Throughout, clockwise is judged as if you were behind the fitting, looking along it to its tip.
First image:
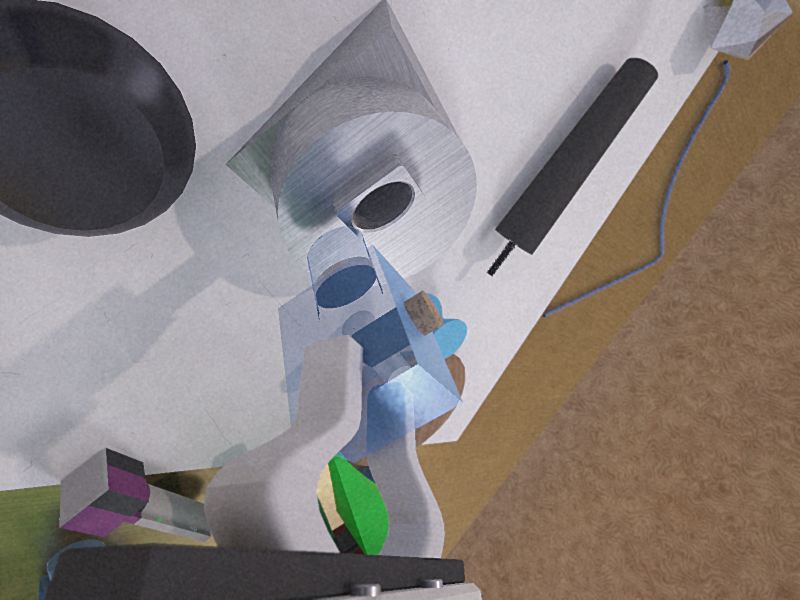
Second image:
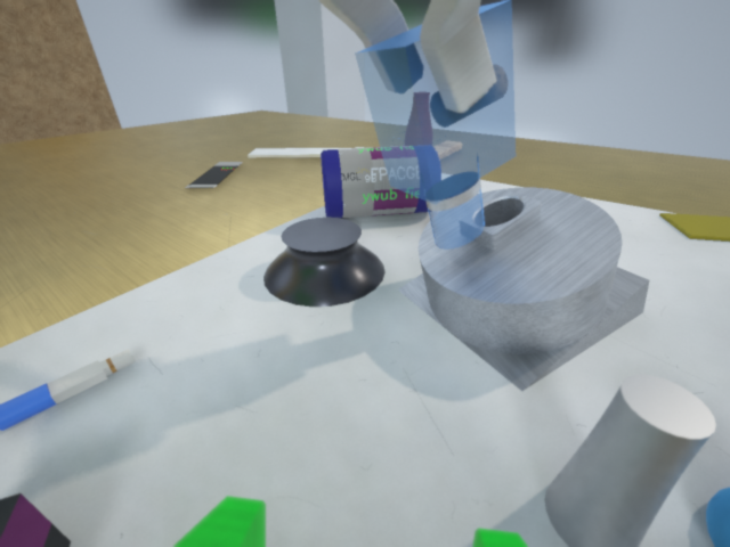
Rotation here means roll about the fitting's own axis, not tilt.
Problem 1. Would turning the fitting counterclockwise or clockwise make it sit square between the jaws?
Clockwise
